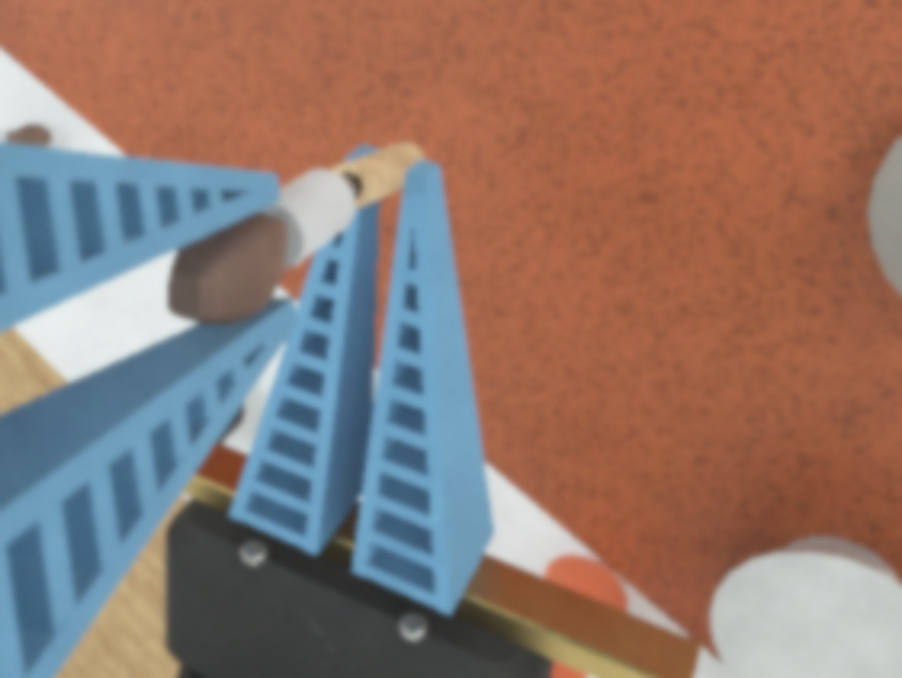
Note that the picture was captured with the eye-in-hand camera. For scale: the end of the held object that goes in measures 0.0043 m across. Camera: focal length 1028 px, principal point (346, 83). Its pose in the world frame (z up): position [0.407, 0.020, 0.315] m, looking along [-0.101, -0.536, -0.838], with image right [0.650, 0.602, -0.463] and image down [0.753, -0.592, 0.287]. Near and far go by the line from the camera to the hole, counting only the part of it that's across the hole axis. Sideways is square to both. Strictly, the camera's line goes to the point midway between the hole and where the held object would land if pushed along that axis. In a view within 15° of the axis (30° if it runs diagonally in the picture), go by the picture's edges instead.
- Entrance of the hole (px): (348, 186)
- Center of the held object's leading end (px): (344, 188)
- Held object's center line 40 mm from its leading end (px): (206, 281)
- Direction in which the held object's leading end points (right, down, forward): [0.42, -0.19, 0.89]
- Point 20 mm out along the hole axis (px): (285, 211)
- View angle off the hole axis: 28°
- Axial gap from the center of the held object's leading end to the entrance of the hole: 1.5 mm
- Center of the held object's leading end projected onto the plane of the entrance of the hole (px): (348, 186)
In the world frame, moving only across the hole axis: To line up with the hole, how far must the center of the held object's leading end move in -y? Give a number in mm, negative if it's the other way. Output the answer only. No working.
0.0
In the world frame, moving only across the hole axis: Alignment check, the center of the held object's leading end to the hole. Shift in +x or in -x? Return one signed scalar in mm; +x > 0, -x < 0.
0.0
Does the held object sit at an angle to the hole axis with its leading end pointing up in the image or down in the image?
Up
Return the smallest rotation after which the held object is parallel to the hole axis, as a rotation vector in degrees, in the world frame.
[-3, -5, 0]
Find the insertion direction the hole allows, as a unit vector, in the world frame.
[0.13, -0.16, -0.98]
